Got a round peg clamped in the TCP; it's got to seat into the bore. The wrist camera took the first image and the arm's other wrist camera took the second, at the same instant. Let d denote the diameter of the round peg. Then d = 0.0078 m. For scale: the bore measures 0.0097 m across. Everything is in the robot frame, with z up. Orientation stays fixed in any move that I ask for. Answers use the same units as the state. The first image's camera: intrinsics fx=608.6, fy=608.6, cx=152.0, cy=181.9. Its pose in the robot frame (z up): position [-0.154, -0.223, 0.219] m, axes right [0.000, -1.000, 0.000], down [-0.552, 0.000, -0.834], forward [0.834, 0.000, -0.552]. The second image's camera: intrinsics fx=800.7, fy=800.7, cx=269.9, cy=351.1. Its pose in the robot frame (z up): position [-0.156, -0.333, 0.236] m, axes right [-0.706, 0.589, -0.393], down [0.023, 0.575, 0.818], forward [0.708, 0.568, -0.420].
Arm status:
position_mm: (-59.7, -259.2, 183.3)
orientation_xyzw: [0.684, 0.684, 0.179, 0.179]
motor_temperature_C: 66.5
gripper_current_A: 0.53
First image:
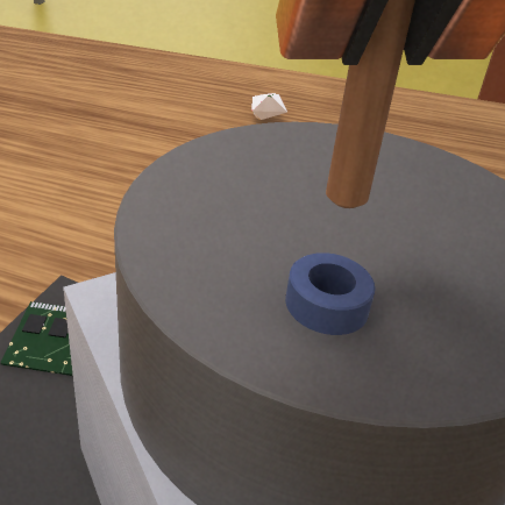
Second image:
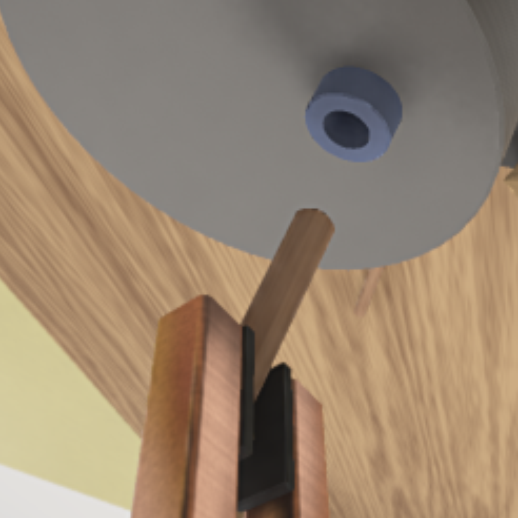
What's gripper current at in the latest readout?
0.53 A

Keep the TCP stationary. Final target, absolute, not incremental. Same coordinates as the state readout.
(-59.7, -259.2, 183.3)

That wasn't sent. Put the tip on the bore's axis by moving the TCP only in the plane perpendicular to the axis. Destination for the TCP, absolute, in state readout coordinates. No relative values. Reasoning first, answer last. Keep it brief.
Now at (-59.7, -259.2, 183.3)
Move by (2.2, -1.5, 0.0)
x: -59.7 + 2.2 = -57.5
y: -259.2 - 1.5 = -260.7
z: 183.3 + 0.0 = 183.3
=> (-57.5, -260.7, 183.3)
